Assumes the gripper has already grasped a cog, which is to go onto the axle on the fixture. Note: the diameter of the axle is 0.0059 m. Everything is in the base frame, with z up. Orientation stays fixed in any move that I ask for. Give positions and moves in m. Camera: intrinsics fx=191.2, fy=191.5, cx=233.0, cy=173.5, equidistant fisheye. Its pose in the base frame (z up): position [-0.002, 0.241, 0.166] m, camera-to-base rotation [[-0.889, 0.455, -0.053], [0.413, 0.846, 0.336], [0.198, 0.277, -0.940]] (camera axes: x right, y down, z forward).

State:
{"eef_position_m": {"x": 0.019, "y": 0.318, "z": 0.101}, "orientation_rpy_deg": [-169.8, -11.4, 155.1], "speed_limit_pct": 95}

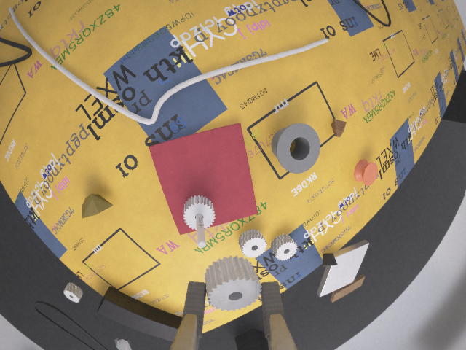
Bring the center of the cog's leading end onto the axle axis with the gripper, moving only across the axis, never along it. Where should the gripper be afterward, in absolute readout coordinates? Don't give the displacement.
{"x": 0.031, "y": 0.313, "z": 0.101}
